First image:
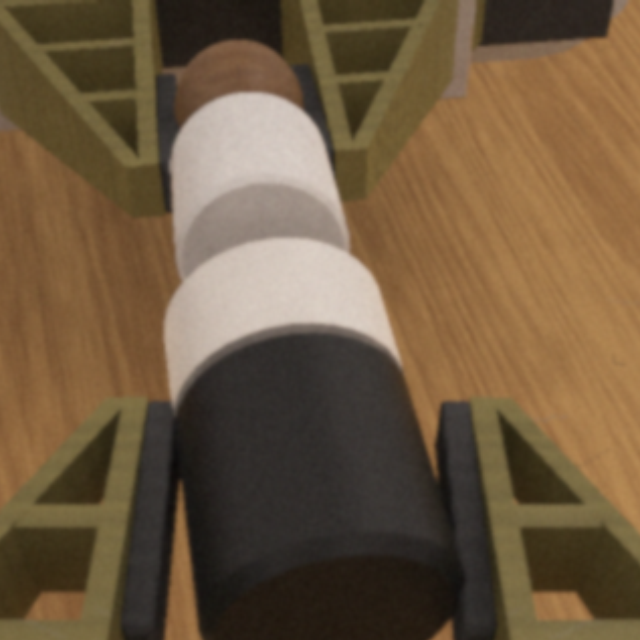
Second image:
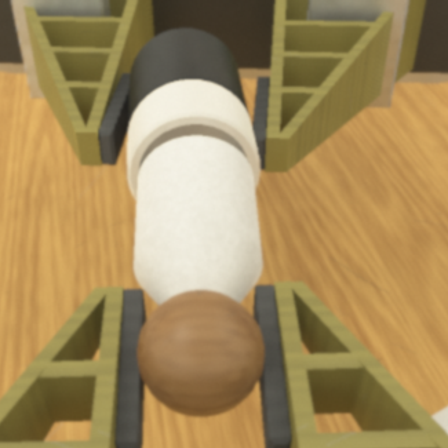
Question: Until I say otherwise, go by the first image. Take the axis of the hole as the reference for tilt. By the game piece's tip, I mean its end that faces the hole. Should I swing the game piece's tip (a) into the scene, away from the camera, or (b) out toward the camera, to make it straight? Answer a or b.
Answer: a
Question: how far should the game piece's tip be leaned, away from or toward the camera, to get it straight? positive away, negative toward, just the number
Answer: +7.5°
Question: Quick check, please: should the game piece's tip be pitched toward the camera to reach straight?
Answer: No
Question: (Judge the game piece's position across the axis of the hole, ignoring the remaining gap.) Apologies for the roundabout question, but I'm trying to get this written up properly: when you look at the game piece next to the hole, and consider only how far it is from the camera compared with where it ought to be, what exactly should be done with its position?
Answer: Move it farther from the camera
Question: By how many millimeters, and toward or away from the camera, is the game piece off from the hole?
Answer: 2.5 mm toward the camera.
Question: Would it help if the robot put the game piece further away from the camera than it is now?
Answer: Yes
